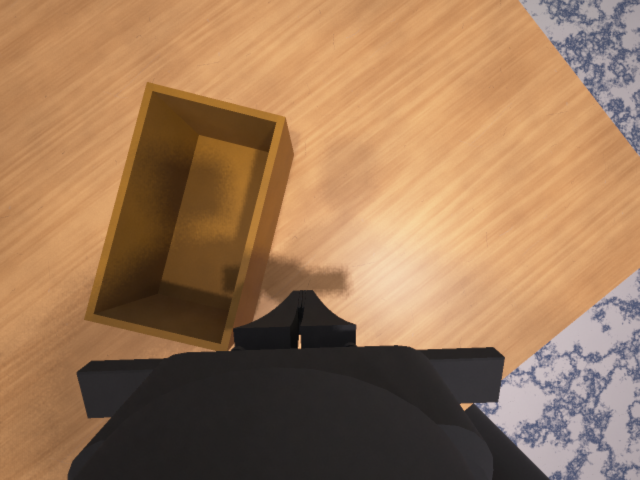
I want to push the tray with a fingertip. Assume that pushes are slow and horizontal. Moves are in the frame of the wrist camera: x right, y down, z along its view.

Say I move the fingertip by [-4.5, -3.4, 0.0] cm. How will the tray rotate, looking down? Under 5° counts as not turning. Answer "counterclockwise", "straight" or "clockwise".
straight

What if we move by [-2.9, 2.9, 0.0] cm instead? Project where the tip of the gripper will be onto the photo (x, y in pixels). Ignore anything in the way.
[251, 355]

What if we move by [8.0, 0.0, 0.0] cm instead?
[447, 302]
